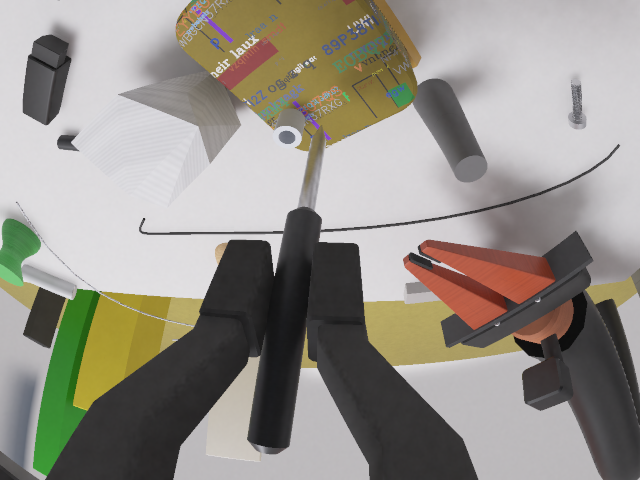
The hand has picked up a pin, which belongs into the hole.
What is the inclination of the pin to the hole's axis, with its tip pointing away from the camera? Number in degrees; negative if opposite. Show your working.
Tip at [321, 125]
50 mm back along its center line: [293, 279]
If it were straight, that would be at [302, 270]
The difference has a component of 12.0 px further from the camera
At about 1.99 px/mm, that's 12.0 / 1.99 = 6.0 mm
Its tail end leans asin(6.0 / 50) = 7° that way, so its tip points nearer to the camera
Answer: -7
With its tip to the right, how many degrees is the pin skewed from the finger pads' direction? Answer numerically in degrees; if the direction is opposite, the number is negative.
5
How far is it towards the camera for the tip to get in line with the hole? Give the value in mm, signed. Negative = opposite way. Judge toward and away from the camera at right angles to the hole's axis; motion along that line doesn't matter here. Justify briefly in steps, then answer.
Tip at [321, 125], hole at [287, 137]
Gap along the axis ≈ 4.3 mm
Pushed straight in, it lands at [322, 118]
Its miss has a component of 25.7 px nearer to the camera
Scale that way ≈ 2.35 px/mm
Offset = 25.7 / 2.35 = 10.9 mm
Answer: -10.9
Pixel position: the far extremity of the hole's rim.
[286, 143]
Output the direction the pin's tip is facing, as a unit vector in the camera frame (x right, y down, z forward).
[0.13, -0.89, 0.44]
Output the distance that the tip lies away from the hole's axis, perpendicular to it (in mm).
15.0
